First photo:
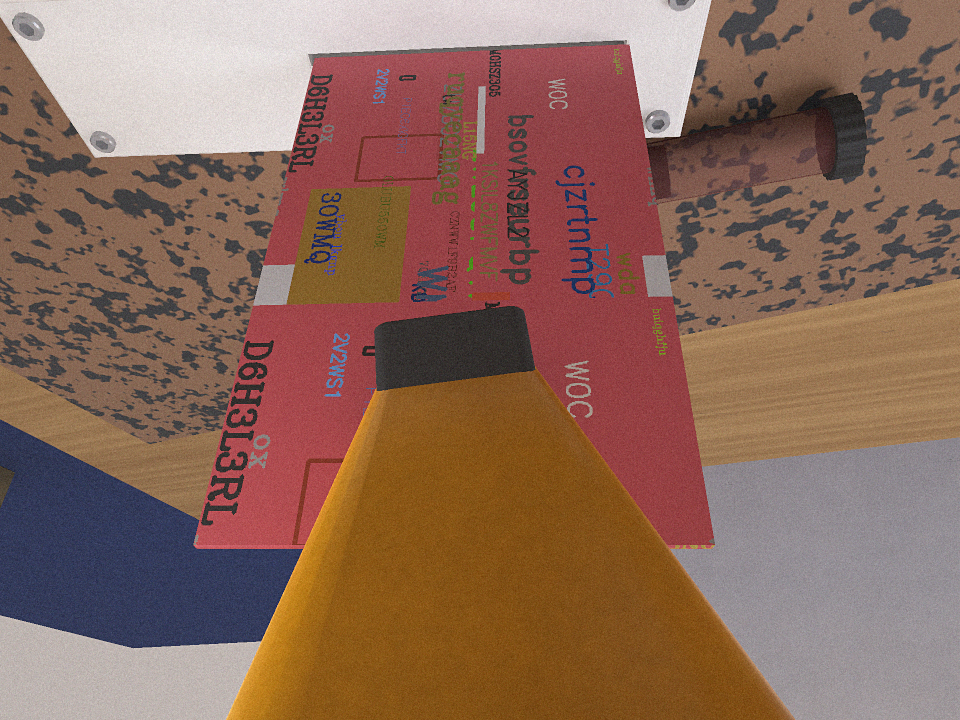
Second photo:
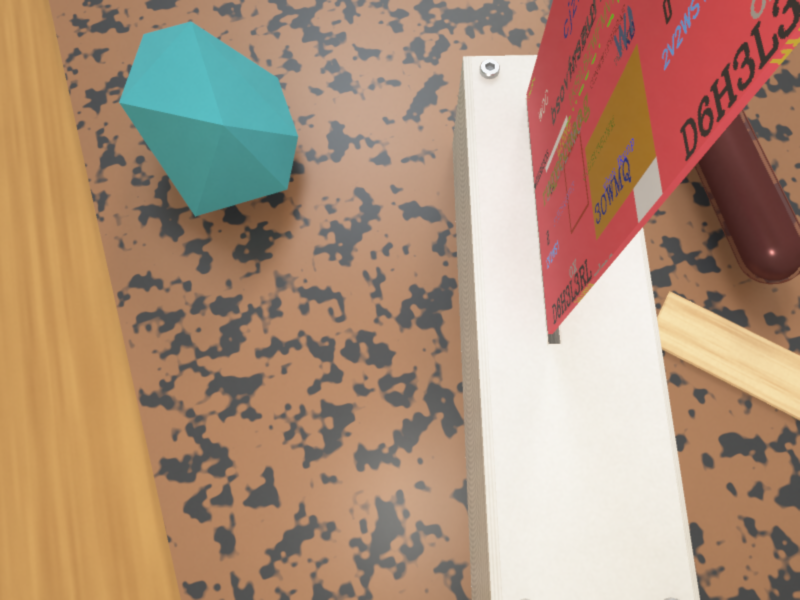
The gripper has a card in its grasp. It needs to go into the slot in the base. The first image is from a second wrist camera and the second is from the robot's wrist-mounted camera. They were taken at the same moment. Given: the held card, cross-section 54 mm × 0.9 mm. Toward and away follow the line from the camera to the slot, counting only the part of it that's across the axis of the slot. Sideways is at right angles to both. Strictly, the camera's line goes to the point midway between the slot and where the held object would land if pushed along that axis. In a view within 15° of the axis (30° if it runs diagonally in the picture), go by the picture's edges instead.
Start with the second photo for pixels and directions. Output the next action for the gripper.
Shift the card 0.0013 m right. Then guide it straight in.

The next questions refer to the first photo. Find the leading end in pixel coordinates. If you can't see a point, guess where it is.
(470, 52)

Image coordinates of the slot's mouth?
(465, 54)

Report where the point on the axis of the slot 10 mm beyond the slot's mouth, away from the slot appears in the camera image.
(464, 90)

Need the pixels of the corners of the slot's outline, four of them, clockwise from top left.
(308, 55), (626, 41), (625, 53), (311, 67)

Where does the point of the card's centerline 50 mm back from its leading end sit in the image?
(460, 278)

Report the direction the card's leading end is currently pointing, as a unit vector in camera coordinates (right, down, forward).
[0.02, -0.84, 0.54]

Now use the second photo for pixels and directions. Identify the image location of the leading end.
(538, 205)

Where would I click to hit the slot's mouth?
(542, 212)

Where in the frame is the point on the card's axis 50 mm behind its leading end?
(620, 16)

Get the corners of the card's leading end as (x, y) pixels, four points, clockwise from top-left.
(526, 100), (530, 99), (551, 326), (547, 327)

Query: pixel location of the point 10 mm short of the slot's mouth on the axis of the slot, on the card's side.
(553, 188)

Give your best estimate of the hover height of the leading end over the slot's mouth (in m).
0.0012 m

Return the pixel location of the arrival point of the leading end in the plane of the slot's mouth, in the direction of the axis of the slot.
(537, 208)

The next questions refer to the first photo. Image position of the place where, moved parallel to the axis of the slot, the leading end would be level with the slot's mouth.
(470, 48)

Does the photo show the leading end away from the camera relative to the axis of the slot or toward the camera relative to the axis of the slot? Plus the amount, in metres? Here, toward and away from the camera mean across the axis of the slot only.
Toward, 0.0011 m

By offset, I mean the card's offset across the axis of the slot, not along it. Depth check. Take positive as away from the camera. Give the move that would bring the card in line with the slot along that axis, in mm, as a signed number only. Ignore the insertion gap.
+1.1
